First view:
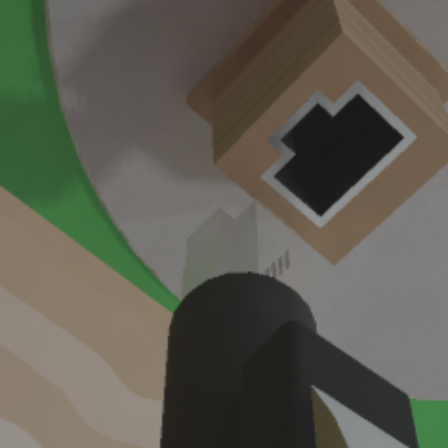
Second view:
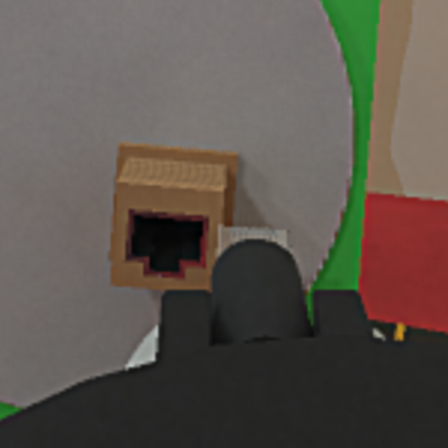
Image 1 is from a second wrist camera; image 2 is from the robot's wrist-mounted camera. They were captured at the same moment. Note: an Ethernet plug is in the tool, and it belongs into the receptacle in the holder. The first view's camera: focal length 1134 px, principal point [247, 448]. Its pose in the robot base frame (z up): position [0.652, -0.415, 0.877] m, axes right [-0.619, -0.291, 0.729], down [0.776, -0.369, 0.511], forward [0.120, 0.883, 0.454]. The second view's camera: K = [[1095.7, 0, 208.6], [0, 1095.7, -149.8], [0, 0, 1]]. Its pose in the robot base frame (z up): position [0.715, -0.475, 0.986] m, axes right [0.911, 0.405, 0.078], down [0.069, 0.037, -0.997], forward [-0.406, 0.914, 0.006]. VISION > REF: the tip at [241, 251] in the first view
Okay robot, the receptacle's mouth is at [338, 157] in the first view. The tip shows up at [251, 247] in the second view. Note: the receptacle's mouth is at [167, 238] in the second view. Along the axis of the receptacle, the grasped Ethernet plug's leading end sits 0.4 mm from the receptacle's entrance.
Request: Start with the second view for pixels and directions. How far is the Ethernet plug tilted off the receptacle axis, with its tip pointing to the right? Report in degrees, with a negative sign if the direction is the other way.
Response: -2
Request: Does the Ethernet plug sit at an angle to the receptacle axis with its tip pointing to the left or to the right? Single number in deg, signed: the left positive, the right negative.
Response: 2
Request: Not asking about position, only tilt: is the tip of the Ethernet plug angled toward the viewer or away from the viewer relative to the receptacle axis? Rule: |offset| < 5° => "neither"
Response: neither
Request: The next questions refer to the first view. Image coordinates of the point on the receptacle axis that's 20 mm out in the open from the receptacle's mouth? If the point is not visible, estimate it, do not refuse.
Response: [361, 255]
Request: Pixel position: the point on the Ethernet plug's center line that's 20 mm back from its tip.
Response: [243, 361]
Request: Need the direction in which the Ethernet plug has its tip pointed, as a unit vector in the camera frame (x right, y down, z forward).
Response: [-0.01, -0.65, 0.76]
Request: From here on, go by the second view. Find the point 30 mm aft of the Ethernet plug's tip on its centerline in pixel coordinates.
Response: [259, 323]
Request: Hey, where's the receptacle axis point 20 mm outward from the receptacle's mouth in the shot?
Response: [157, 284]
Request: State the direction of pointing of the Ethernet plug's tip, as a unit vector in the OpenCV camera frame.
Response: [0.00, 0.00, 1.00]
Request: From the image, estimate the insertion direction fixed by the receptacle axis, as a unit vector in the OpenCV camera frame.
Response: [0.03, 0.01, 1.00]
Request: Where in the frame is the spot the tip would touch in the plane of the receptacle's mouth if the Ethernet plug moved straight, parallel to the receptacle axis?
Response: [251, 246]
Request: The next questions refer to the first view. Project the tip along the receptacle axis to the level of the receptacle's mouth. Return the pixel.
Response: [241, 250]
